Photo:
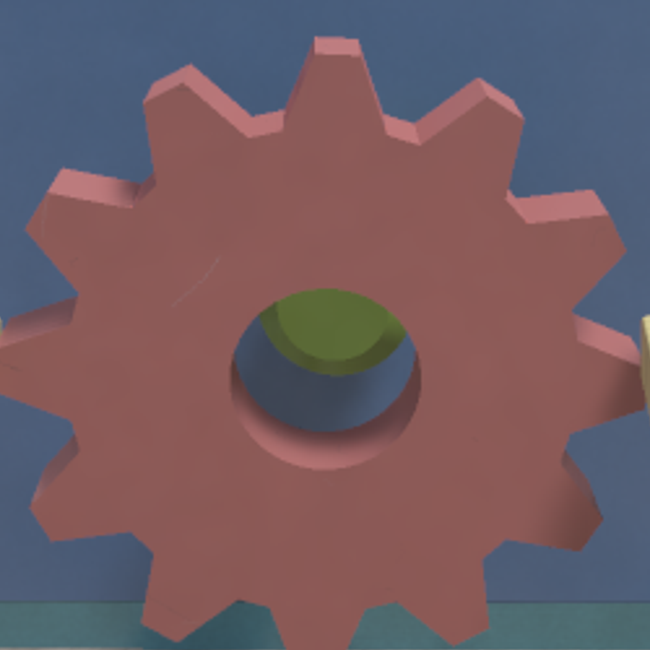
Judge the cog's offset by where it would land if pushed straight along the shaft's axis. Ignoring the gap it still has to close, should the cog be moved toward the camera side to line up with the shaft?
No
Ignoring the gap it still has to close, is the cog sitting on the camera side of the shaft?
Yes
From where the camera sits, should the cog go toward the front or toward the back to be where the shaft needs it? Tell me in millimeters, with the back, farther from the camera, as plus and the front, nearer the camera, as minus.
+0.9 mm
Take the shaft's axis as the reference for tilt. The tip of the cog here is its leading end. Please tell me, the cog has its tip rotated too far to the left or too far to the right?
Too far to the left.
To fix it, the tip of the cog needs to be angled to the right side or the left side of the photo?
It needs to be angled to the right side.
